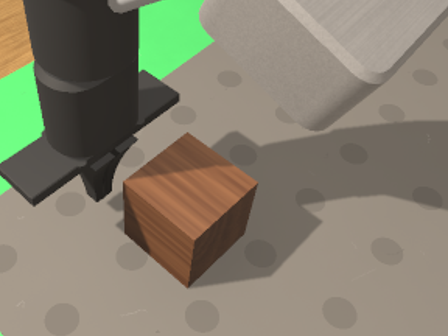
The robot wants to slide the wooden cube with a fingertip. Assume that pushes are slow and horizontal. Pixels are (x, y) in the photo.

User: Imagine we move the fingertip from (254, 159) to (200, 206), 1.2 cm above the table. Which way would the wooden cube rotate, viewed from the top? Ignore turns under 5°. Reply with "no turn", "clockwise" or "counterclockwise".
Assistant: no turn
